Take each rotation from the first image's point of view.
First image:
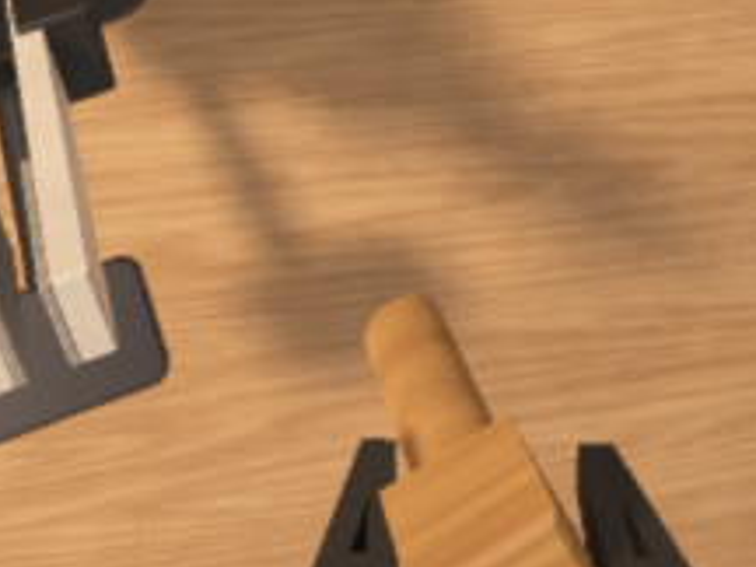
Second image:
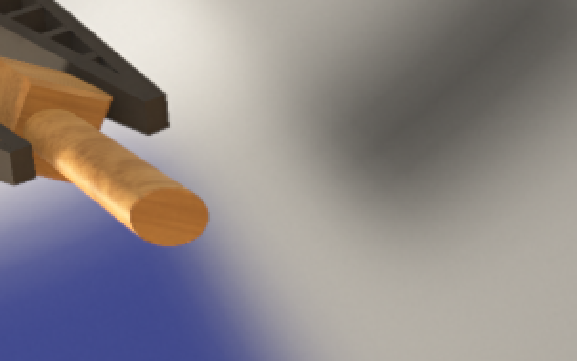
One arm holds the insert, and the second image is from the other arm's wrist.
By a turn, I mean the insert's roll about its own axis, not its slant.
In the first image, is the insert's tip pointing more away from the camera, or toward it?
Away
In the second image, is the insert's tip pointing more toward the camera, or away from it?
Toward
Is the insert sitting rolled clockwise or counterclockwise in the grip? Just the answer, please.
Counterclockwise
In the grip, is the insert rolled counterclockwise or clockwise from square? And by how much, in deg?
30 deg counterclockwise
